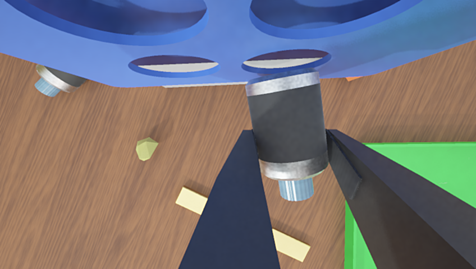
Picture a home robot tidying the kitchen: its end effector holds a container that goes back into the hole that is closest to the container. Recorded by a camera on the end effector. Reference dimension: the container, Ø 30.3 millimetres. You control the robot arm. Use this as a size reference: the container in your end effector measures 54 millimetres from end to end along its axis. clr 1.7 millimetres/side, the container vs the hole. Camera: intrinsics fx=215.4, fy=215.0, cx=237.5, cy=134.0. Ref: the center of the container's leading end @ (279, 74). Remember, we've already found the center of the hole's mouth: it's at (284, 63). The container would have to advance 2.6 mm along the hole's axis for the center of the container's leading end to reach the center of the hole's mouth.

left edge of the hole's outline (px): (242, 68)
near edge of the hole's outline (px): (284, 50)
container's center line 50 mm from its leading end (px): (295, 184)
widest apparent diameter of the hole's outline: 91 px
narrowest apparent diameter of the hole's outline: 23 px
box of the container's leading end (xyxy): [249, 67, 312, 80]
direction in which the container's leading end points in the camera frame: [-0.18, -0.97, -0.19]
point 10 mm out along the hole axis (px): (285, 89)
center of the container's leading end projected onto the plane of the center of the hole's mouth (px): (279, 68)
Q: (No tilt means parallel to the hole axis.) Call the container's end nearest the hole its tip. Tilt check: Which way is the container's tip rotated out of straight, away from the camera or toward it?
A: The tip is rotated 9° toward the camera.
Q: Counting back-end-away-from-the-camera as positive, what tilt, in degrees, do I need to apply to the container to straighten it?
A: -9 degrees
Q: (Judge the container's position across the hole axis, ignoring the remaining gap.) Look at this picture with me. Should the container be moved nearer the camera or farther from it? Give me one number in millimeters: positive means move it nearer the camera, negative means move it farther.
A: +6.2 mm
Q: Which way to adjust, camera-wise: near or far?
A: Near.
